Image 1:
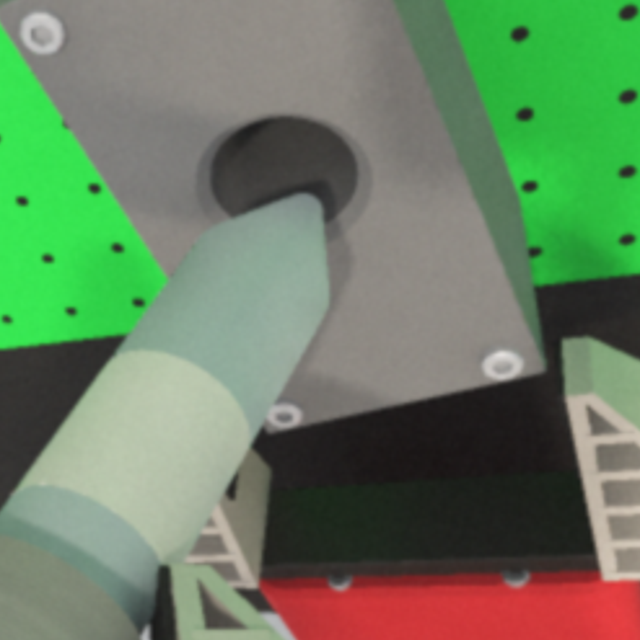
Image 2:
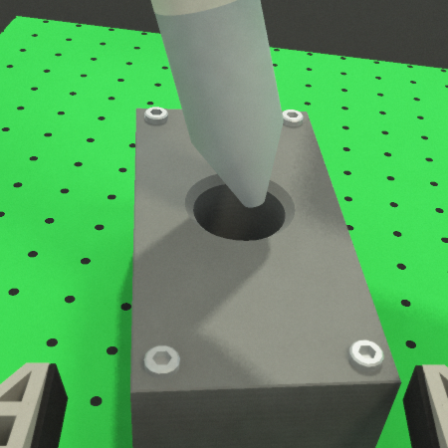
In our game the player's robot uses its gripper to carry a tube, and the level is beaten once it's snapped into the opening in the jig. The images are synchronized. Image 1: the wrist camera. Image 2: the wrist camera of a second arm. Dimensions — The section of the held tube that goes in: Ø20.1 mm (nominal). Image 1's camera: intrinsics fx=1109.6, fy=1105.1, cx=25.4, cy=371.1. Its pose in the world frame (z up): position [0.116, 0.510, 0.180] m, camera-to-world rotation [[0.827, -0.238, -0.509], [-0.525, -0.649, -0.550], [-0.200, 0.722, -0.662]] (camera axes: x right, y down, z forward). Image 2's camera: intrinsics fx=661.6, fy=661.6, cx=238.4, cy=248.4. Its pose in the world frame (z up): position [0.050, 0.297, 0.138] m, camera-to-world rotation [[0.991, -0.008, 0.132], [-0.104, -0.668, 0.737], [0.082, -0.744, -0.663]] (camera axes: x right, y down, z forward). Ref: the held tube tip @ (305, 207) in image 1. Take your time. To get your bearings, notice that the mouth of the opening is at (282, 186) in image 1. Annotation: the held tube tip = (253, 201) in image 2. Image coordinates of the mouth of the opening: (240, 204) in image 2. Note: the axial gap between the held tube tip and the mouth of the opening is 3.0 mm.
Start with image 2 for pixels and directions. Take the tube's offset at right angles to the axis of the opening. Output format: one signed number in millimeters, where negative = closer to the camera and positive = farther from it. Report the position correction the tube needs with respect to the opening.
2.3
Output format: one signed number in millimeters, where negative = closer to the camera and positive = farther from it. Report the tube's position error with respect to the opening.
-2.3
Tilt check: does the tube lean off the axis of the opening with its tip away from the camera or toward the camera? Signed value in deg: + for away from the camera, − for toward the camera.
-7
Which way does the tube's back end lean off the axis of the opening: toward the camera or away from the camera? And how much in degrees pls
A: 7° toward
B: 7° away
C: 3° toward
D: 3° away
B
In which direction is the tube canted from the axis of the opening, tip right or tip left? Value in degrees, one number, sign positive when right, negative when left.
18
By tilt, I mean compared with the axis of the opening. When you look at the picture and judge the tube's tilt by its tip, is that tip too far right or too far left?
The tip is too far right.
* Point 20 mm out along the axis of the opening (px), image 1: (275, 275)
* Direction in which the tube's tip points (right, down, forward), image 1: [0.50, -0.64, 0.58]
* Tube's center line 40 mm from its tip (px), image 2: (212, 26)
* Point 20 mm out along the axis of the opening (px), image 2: (248, 130)
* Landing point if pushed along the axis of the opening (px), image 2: (252, 212)
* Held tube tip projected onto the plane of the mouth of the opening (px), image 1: (306, 194)
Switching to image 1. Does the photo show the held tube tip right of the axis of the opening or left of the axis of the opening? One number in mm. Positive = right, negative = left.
3.6
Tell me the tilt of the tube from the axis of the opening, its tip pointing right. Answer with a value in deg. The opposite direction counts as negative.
19
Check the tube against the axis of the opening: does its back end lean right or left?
Left
